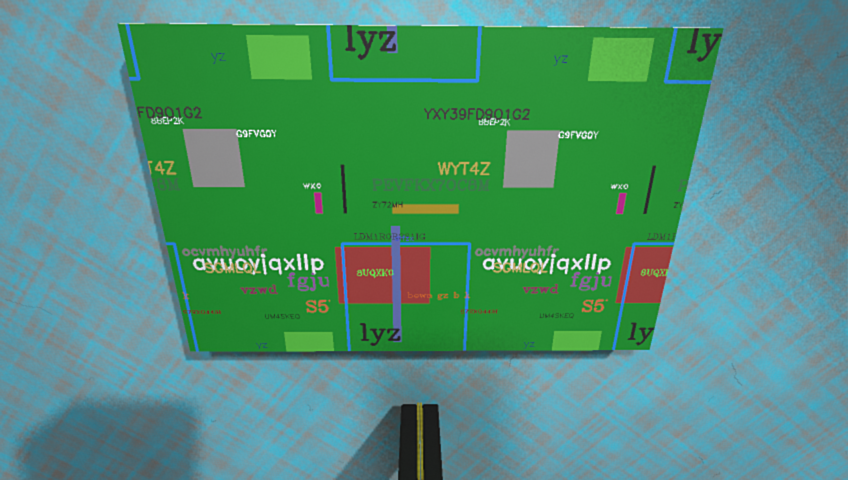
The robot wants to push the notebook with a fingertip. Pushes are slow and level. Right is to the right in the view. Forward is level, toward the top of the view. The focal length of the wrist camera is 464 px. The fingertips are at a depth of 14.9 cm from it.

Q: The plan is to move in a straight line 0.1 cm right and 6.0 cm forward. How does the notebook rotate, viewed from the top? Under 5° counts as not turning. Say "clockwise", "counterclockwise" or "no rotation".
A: no rotation

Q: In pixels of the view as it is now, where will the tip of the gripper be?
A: (424, 245)
